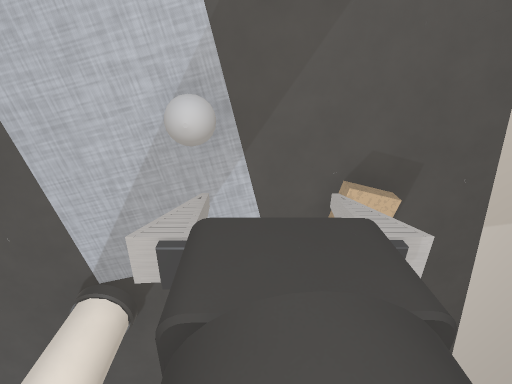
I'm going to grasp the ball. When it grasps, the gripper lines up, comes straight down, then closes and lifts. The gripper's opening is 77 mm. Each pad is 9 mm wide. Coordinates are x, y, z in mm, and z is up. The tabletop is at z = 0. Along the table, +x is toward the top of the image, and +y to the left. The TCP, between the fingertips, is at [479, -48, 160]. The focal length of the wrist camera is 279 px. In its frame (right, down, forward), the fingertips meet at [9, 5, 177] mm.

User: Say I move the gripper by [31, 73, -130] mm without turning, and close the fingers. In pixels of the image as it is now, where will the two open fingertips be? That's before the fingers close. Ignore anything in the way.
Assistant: [150, 115] and [227, 116]

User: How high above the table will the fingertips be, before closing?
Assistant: 30 mm

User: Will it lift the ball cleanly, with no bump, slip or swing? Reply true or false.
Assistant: true
